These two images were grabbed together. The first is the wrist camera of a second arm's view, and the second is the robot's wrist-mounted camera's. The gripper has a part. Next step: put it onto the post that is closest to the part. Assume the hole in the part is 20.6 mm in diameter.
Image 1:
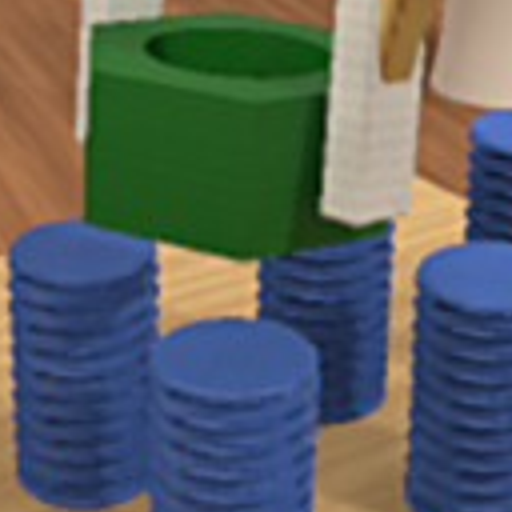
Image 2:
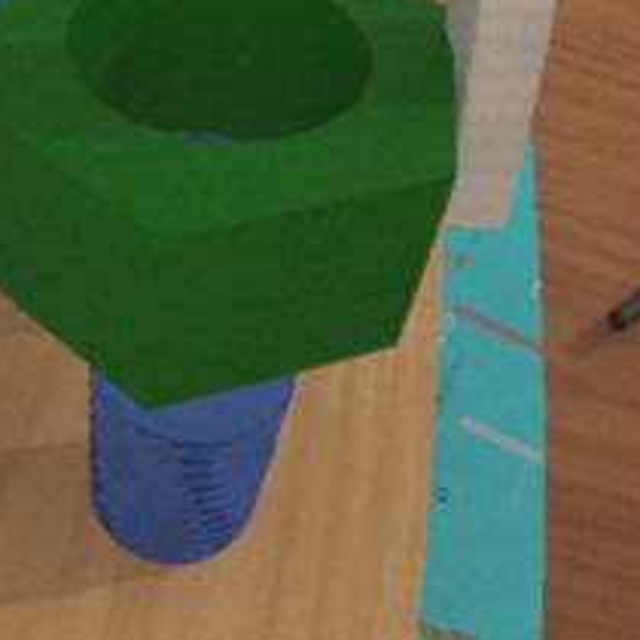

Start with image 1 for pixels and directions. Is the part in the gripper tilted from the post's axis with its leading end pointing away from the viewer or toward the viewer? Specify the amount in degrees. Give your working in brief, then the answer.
If it were straight, the part would be seen about 67° from end-on
It's seen about 70° from end-on
Its upper end leans 70 - 67 = 3° away from the viewer, so its leading end points toward the viewer
Answer: 3° toward
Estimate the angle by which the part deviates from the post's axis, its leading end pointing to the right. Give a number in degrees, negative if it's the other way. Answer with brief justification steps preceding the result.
Leading end at [228, 200]
10 mm back along its center line: [234, 114]
If it were straight, that would be at [229, 115]
The difference has a component of 5.0 px to the right
At about 9.22 px/mm, that's 5.0 / 9.22 = 0.5 mm
Its upper end leans asin(0.5 / 10) = 3° that way, so its leading end points to the left
Answer: -3
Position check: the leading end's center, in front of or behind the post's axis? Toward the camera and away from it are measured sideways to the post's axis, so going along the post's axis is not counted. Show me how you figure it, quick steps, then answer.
Image 1: leading end at [228, 200], post at [233, 352]
Image 2: leading end at [199, 219], post at [195, 347]
Let g be the gap along the axis, d the offset away from image 1's camera, and s the offset to the right in image 1
s ≈ -0.8 mm
In image 1 it looks 16.7 mm out along the axis: 0.88 g + 0.47 d = 16.7
In image 2 it looks -1.2 mm across the axis (right is positive): -0.78 d + 0.62 s = -1.2
Solving: g = 18.5 mm, d = 0.9 mm
Answer: Behind
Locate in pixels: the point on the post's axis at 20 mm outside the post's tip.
[235, 190]
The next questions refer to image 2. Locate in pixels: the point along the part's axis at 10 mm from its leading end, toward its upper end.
[210, 121]
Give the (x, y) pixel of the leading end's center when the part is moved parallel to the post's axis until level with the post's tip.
[182, 345]
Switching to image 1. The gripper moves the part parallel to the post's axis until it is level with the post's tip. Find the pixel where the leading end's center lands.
[227, 349]
